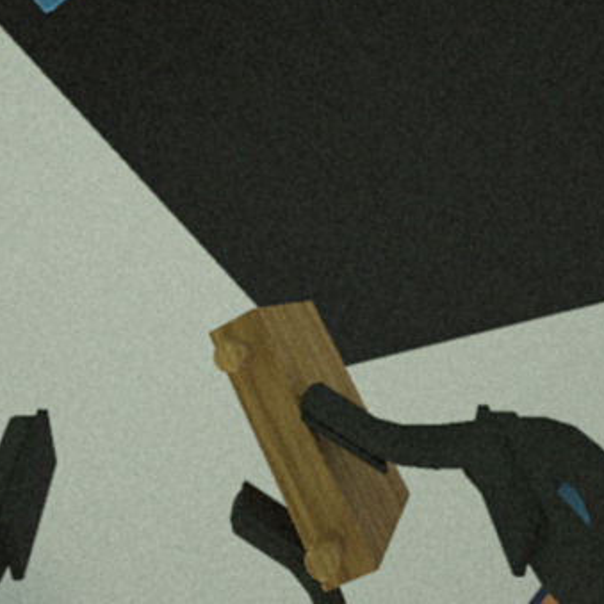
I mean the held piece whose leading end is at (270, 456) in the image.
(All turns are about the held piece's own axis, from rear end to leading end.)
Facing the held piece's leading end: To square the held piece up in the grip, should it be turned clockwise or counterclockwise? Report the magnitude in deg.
counterclockwise, 27°
